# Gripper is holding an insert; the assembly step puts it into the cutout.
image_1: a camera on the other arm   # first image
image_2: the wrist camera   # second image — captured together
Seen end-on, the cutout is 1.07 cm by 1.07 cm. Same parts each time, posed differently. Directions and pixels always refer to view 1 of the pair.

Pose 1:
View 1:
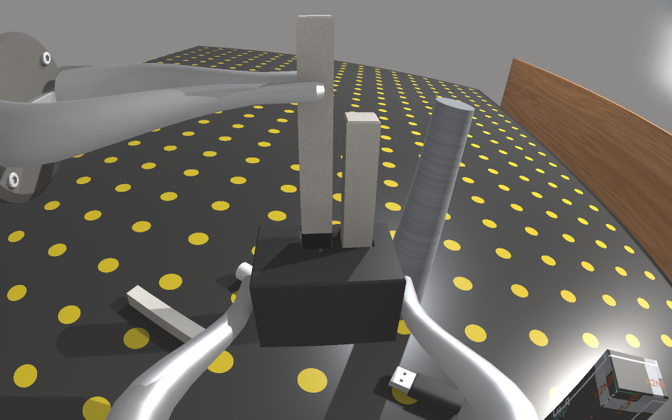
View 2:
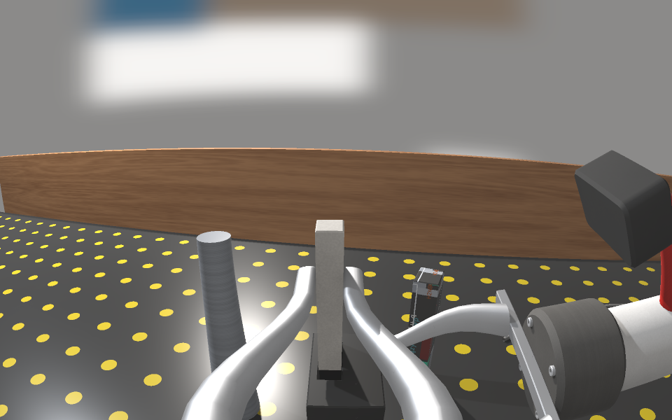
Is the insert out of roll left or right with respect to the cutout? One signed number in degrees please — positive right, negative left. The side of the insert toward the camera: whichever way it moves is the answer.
0
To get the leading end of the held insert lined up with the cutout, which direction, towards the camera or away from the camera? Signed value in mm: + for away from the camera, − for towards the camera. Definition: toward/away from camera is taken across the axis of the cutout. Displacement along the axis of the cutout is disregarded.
0.0
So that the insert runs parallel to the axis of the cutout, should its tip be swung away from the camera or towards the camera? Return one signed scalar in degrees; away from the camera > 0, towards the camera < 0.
0
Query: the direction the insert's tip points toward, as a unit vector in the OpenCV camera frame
[-0.01, 0.85, 0.52]

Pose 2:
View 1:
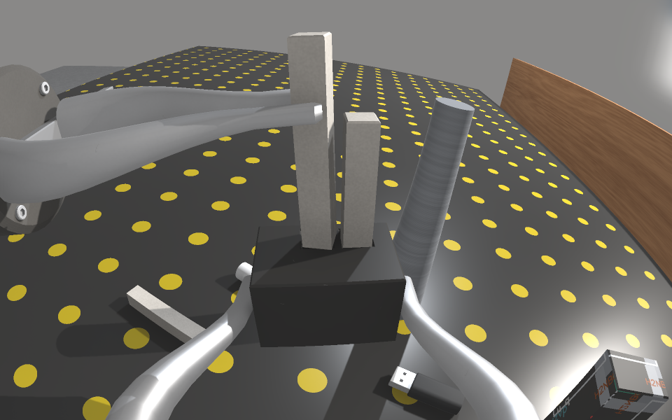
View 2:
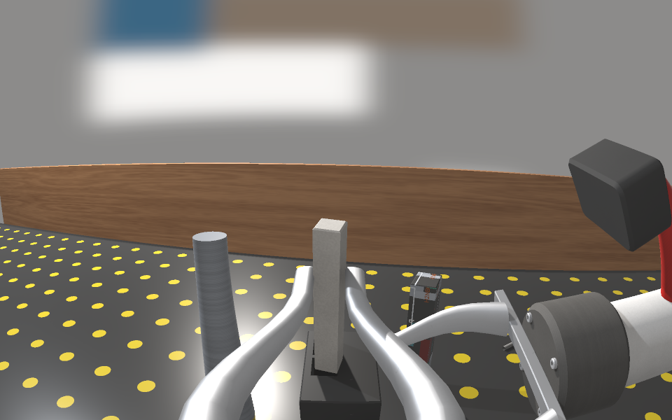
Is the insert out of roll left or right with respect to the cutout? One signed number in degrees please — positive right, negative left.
-14
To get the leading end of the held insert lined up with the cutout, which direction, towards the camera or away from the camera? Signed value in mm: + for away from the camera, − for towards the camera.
1.8
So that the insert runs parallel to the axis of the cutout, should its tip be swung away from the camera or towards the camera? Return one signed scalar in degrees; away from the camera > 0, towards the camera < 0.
-1
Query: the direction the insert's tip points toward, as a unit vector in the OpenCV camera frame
[0.02, 0.85, 0.53]

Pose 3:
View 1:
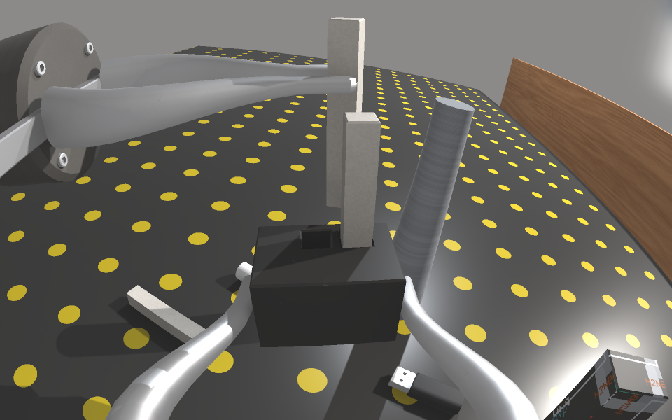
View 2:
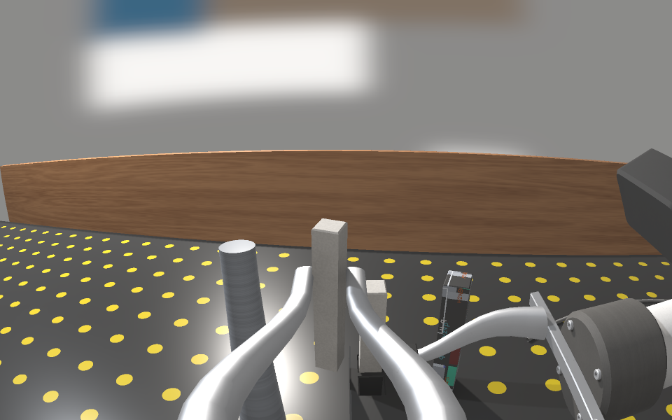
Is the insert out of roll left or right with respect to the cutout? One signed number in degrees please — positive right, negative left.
-19
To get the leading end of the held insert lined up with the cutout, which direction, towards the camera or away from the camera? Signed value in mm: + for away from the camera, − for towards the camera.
-18.9
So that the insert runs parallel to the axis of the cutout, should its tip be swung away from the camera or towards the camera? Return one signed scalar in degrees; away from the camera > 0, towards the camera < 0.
-2
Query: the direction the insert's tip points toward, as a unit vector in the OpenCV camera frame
[-0.02, 0.84, 0.54]
